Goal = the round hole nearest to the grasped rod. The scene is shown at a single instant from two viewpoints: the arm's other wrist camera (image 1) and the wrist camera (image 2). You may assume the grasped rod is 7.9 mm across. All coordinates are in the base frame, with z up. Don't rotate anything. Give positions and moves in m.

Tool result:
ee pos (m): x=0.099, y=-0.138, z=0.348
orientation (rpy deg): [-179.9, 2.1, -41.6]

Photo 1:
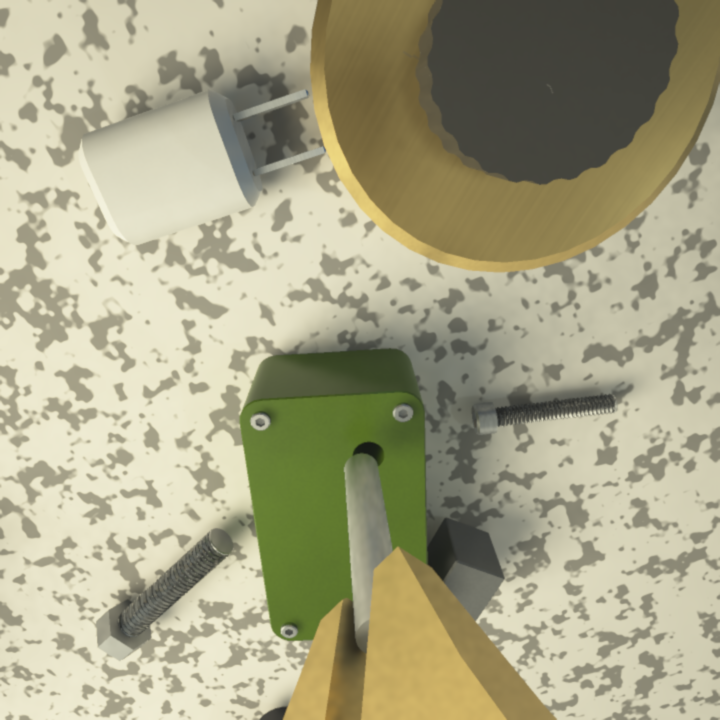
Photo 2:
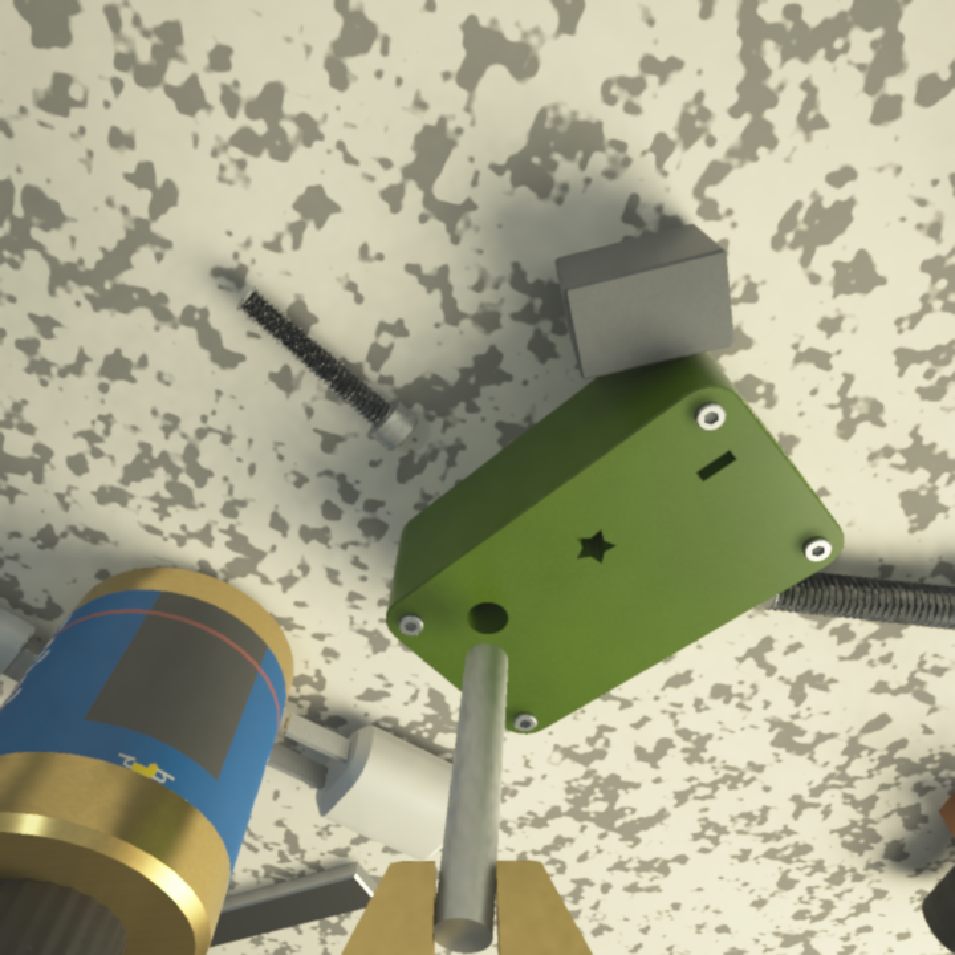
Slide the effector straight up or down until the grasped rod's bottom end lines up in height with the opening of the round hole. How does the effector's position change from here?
x=0.000, y=0.000, z=-0.009

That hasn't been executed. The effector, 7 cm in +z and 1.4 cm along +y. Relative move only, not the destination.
x=0.000, y=0.014, z=0.070

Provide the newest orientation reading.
[-179.9, 2.1, -41.6]
